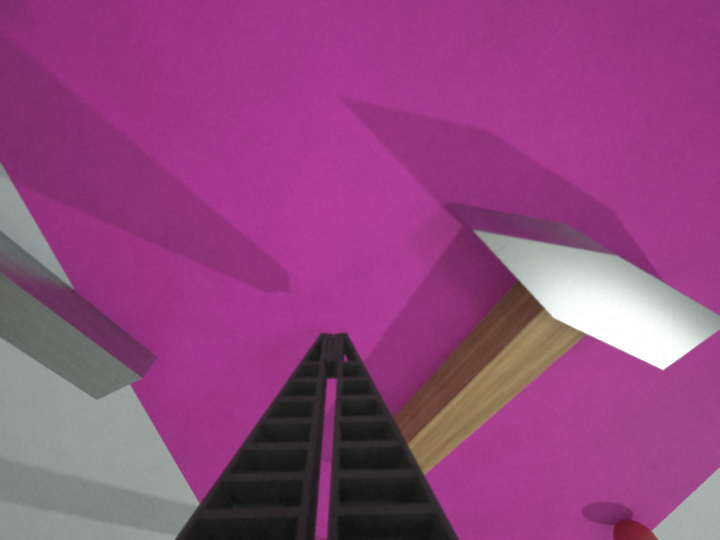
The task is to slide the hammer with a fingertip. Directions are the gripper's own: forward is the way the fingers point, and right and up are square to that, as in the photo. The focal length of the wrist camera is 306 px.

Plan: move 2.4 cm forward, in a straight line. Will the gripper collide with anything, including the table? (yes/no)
yes

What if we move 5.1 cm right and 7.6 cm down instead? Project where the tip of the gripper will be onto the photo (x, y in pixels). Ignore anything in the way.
[427, 438]

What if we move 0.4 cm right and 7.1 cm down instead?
[347, 435]

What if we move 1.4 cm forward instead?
[335, 322]

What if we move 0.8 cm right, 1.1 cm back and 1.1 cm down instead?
[351, 378]

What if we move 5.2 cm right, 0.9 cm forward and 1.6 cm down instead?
[438, 352]
